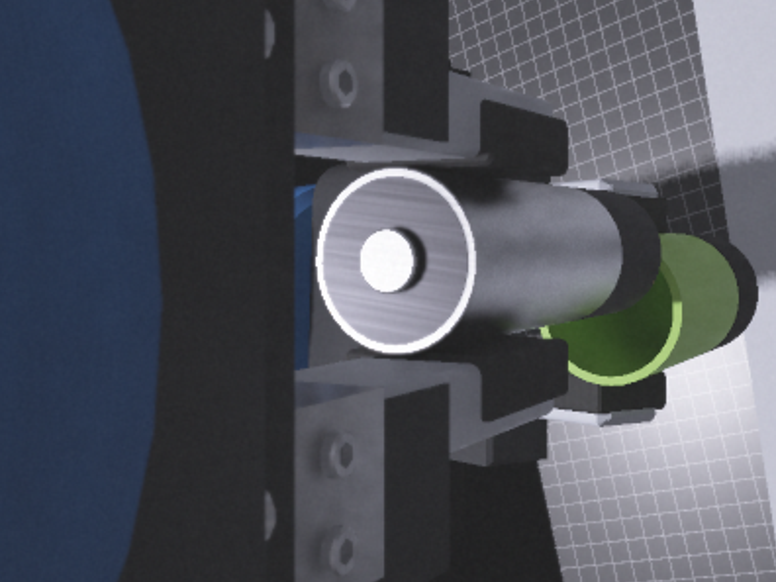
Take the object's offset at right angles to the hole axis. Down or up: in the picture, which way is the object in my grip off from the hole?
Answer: up
